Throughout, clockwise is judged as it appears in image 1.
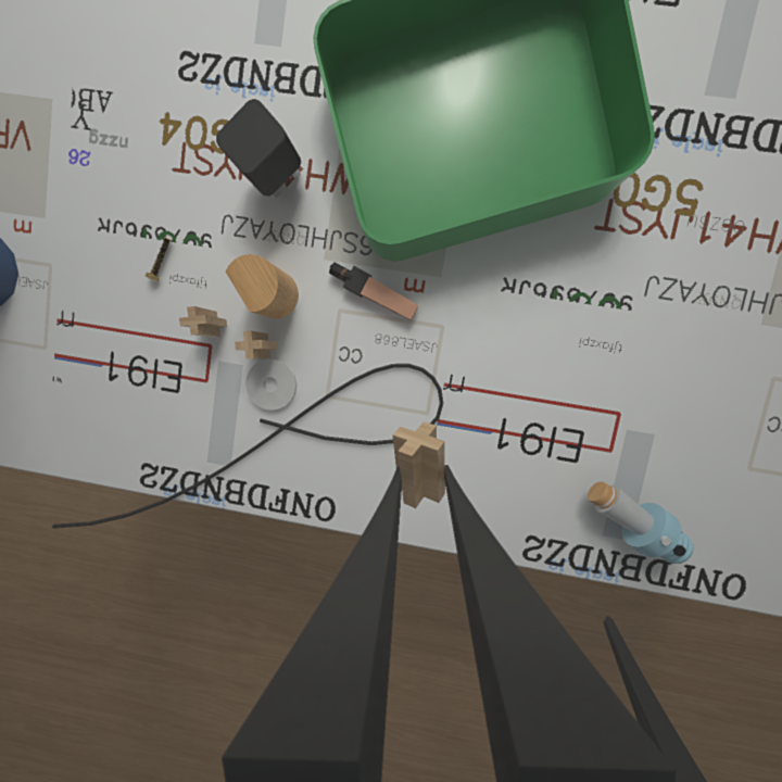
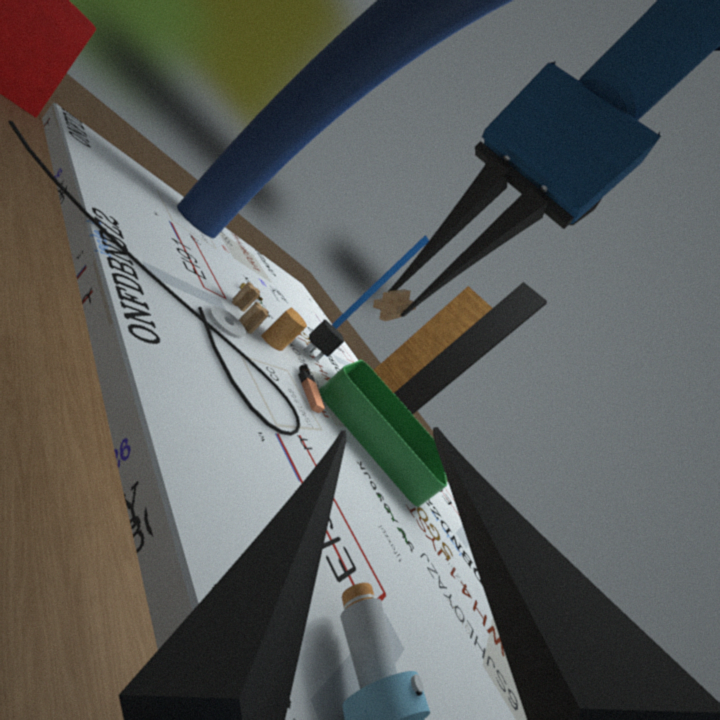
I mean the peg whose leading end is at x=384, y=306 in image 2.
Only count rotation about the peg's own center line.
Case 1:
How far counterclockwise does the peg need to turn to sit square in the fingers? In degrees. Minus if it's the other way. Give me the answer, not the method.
+31

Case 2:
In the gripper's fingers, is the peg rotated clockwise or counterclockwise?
Clockwise
